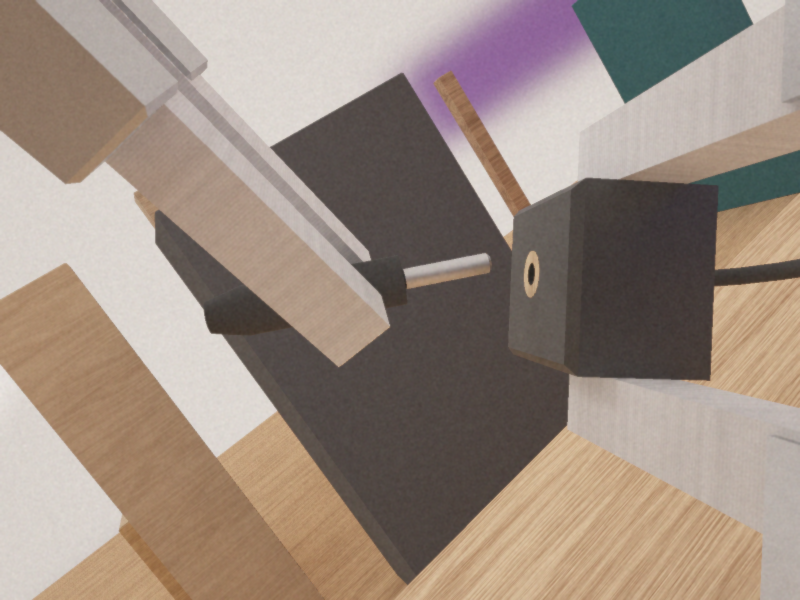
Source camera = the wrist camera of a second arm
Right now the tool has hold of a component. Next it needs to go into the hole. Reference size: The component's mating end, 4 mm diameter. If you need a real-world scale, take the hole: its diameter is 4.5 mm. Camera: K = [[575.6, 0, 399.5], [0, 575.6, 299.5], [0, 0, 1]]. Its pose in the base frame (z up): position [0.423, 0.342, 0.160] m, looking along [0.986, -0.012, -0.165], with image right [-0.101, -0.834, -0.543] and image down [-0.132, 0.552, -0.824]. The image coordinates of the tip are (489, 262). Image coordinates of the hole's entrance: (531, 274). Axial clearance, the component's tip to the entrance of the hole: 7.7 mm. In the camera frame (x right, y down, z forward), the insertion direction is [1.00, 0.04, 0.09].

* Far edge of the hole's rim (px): (528, 273)
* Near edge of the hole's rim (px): (535, 274)
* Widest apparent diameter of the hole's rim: 23 px
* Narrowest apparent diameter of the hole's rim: 7 px
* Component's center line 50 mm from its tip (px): (240, 311)
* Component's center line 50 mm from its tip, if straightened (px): (234, 250)
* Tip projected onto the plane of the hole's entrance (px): (527, 264)
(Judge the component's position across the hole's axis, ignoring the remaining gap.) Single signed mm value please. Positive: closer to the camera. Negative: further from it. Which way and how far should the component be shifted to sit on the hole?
3.2
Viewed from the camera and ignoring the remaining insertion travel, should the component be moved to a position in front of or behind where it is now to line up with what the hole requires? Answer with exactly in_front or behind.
in_front
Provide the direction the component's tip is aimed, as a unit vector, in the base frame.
[0.00, -0.92, -0.38]
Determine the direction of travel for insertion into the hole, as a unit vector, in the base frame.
[-0.02, -0.81, -0.59]
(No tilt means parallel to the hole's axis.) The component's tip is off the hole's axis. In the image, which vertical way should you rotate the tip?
Down
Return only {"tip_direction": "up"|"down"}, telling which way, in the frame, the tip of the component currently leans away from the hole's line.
{"tip_direction": "up"}
